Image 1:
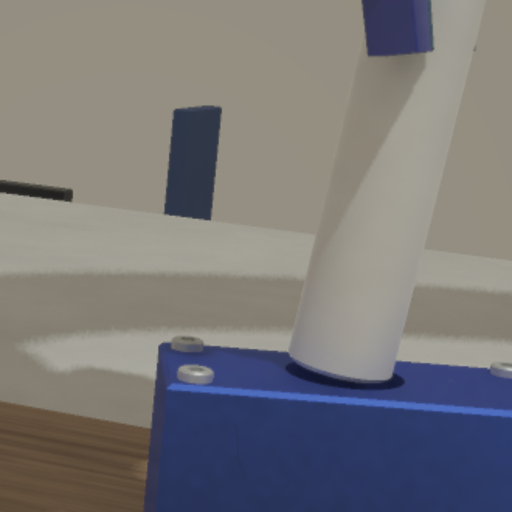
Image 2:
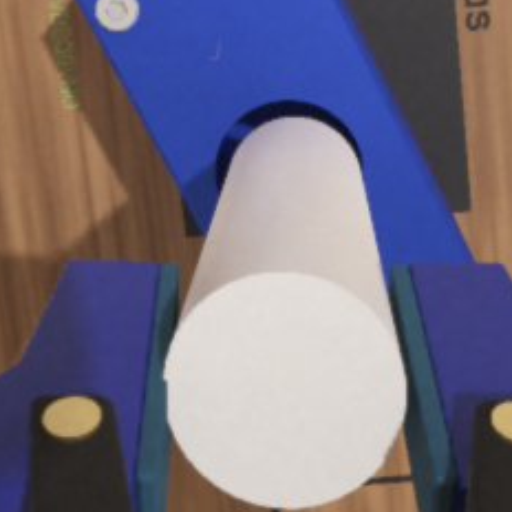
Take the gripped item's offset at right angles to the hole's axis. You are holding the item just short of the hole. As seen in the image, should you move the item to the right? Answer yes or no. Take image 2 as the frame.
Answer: No
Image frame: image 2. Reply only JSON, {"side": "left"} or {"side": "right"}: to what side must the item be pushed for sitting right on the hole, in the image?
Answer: {"side": "left"}
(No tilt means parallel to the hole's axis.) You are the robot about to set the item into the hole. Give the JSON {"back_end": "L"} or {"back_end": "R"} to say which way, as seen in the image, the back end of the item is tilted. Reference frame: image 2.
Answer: {"back_end": "L"}
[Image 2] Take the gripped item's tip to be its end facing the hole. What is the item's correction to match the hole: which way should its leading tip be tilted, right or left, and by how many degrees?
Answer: Left, 2 degrees
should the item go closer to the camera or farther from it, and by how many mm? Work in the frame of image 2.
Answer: closer to the camera, 1 mm
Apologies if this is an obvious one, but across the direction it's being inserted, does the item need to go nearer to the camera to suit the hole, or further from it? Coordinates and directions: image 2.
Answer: nearer
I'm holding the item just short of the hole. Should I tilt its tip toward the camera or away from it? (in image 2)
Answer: Toward the camera.
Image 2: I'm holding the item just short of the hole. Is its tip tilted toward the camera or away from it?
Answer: Away from the camera.
